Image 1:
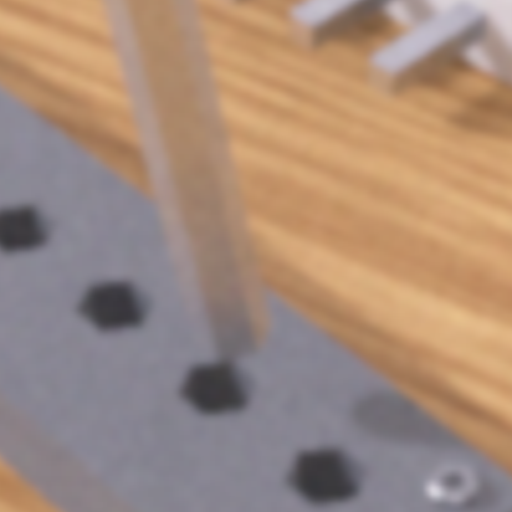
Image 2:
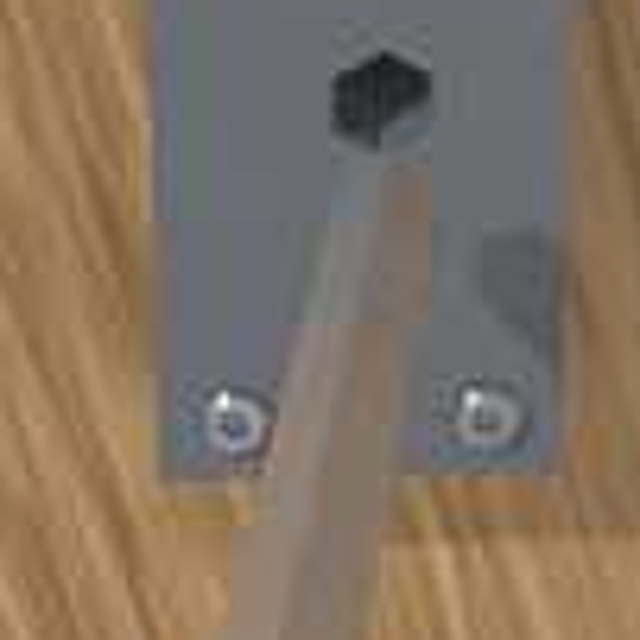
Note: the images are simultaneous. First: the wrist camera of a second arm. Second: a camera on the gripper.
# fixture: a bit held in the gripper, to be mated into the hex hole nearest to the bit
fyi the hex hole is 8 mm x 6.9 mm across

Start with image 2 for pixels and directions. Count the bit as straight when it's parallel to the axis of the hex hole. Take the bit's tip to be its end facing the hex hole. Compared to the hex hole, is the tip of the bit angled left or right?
Right.
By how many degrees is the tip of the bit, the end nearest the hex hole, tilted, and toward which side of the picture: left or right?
10° to the right
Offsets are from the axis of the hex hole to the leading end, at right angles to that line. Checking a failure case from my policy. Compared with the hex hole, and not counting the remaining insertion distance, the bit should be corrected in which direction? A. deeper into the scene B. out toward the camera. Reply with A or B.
B
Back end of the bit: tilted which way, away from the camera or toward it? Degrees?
Toward the camera, 3°
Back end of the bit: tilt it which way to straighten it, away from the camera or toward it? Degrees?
Away from the camera, 3°
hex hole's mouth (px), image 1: (218,387)
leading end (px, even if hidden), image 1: (233,336)
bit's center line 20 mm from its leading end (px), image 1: (196,188)
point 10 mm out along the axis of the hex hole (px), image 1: (217,310)
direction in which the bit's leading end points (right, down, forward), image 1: [0.21, 0.59, 0.78]
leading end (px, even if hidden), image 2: (392,195)
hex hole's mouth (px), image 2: (383,103)
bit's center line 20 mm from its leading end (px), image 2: (355,361)
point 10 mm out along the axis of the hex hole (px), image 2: (394,177)
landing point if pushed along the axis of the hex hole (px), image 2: (383,133)
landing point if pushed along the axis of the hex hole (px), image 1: (233,400)
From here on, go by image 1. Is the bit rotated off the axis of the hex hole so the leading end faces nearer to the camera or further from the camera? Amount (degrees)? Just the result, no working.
further, 6 degrees
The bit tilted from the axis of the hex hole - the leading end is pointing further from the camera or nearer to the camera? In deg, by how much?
further, 6 degrees
